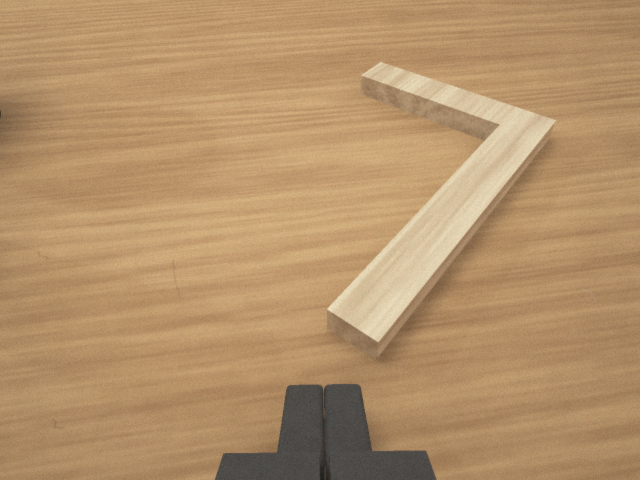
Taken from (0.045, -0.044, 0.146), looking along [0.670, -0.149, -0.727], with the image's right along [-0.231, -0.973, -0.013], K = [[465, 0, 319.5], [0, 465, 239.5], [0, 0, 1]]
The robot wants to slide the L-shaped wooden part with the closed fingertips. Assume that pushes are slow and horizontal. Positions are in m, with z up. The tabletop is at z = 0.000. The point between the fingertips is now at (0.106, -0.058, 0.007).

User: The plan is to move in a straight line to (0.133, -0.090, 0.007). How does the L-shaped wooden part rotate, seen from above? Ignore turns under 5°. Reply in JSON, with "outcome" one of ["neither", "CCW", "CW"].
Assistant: {"outcome": "neither"}

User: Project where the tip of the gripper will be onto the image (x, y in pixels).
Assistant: (393, 310)

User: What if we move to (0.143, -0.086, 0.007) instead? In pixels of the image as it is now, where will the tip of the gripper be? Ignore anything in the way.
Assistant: (373, 291)
